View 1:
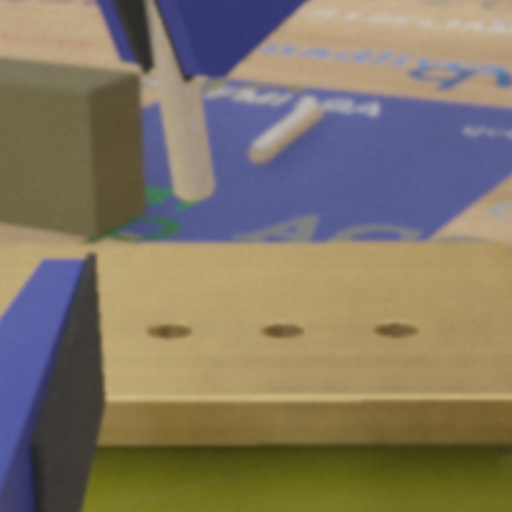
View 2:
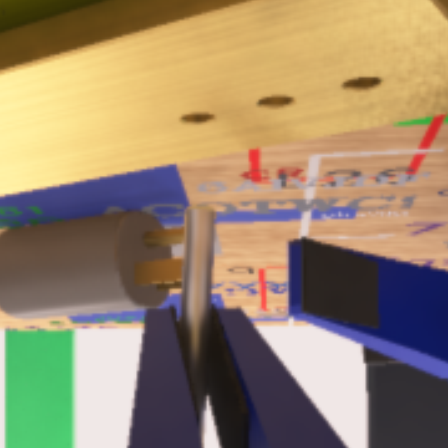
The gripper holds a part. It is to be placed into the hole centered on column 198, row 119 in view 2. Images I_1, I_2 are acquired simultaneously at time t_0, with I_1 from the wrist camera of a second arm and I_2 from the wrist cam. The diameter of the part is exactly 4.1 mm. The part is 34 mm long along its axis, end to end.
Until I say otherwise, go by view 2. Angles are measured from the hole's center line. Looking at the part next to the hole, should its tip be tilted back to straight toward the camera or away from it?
Its tip should be tilted back away from the camera.
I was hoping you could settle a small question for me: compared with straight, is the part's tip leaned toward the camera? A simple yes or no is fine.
Yes
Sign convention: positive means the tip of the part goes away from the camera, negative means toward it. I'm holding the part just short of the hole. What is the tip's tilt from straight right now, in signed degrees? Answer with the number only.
-8
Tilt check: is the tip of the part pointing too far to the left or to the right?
right
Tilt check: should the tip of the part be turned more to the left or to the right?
left
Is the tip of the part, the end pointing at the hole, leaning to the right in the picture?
Yes
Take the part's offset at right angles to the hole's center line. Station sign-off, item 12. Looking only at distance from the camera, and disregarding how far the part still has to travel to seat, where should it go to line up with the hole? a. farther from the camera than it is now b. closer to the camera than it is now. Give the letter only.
a
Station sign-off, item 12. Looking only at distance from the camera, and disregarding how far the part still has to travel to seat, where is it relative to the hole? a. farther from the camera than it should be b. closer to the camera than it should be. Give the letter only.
b
